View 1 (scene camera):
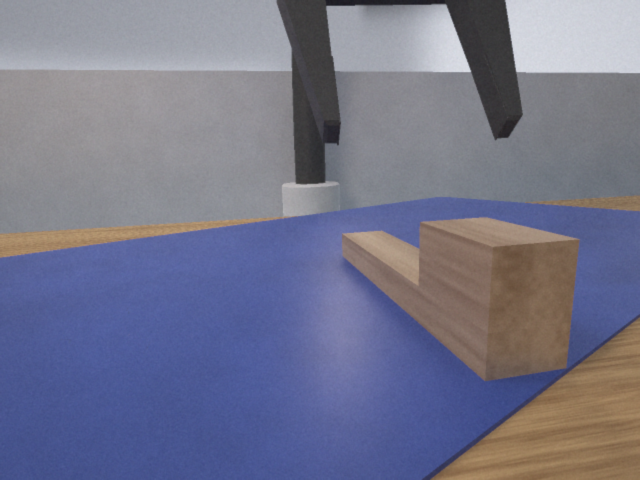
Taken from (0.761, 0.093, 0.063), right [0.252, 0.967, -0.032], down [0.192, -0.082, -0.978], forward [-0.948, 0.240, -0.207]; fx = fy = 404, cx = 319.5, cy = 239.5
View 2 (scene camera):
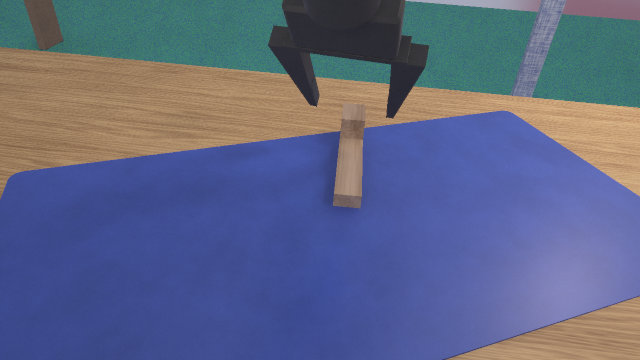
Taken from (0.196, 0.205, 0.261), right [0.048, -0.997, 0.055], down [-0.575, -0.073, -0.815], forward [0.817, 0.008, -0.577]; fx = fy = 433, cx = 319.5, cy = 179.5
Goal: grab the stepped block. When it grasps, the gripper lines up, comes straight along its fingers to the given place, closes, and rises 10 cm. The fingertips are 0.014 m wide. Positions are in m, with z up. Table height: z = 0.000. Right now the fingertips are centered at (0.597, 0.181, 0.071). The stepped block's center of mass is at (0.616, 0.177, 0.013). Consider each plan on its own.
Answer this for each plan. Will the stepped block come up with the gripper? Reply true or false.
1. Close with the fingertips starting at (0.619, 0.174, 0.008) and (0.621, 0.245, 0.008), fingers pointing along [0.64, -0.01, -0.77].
false
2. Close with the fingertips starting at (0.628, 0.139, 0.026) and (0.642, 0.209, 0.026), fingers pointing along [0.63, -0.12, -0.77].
true
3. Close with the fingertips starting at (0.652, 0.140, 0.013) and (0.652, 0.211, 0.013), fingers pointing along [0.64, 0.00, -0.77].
true
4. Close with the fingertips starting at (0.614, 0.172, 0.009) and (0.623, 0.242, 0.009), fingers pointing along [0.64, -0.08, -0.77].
false
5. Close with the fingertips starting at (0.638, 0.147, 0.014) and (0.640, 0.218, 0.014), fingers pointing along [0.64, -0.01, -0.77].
true
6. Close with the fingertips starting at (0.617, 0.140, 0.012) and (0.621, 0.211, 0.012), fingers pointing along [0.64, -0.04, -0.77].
true
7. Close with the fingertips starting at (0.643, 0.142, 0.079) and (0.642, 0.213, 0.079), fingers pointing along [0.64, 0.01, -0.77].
false
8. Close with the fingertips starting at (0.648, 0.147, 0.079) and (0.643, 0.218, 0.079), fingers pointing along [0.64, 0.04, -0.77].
false
